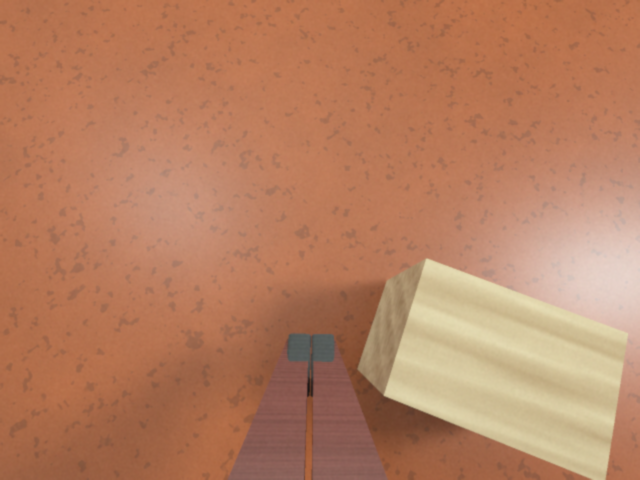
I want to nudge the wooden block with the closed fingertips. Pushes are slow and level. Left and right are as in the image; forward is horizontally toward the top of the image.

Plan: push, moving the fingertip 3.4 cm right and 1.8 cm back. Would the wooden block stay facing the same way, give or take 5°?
No

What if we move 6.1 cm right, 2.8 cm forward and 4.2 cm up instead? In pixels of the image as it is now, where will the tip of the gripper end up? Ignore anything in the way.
(593, 216)

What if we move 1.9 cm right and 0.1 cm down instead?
(370, 342)

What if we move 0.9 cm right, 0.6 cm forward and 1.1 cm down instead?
(336, 323)
